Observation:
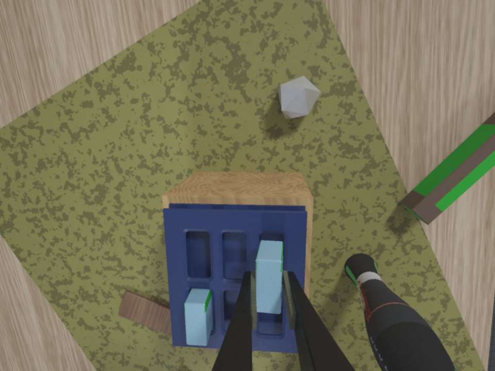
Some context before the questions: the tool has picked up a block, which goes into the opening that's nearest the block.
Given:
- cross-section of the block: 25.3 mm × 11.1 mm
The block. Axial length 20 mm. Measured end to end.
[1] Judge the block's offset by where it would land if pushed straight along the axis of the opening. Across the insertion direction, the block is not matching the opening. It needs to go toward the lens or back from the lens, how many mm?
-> Back from the lens, 1.3 mm.

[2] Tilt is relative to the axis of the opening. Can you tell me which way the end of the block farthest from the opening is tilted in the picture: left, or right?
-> Left

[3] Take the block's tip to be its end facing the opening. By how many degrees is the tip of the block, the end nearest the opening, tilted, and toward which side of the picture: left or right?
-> 3° to the right
